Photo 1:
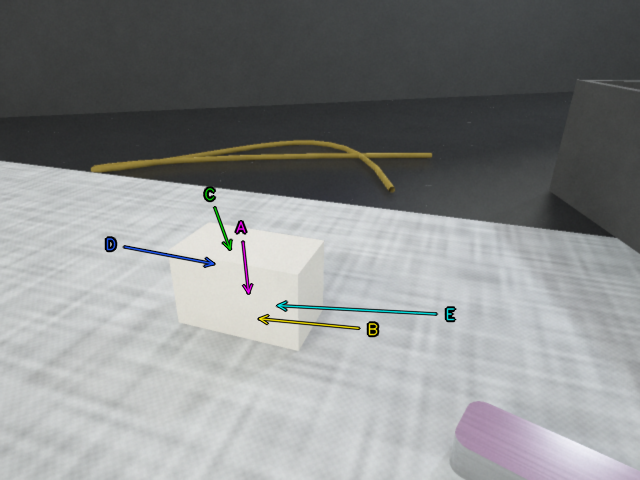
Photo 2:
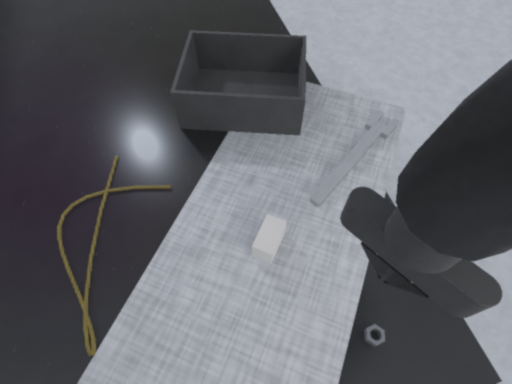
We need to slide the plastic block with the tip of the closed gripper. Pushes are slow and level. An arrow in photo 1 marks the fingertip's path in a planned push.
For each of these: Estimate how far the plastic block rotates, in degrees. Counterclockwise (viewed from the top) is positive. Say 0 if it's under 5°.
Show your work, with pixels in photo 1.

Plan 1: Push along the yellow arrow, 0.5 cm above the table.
Center of mass: [250, 281]
Path: [358, 328] to [259, 318]
Looking along the push, its line passes 0.8 cm left of the center of mass.
Pushing on the left turns it clockwise.
Answer: -25
